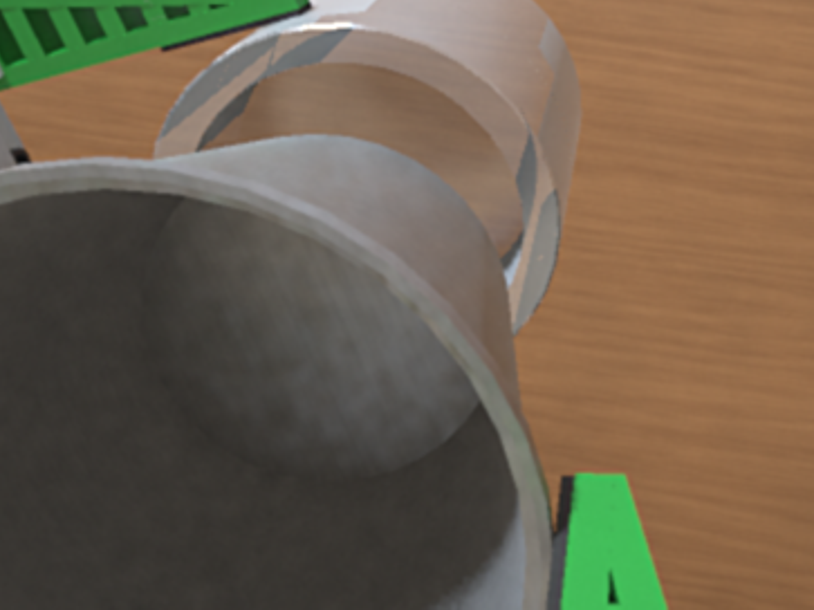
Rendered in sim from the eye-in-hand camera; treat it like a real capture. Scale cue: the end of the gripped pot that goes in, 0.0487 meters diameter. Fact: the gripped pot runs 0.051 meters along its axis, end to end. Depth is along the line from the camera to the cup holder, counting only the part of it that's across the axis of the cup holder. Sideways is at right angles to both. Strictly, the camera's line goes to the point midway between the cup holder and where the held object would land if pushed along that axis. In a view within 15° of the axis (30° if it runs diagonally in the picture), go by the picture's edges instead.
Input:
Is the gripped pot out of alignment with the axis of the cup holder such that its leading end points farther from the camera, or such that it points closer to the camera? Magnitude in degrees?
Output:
Farther, 9°
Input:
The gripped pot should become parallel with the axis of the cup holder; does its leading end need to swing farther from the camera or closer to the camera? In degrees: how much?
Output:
Closer, 9°
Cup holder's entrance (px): [355, 221]
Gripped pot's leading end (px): [325, 314]
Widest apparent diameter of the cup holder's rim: 342 px
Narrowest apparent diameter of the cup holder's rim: 293 px
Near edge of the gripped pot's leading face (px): [417, 162]
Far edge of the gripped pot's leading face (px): [238, 459]
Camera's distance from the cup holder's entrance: 15.9 cm
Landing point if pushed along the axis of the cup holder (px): [376, 224]
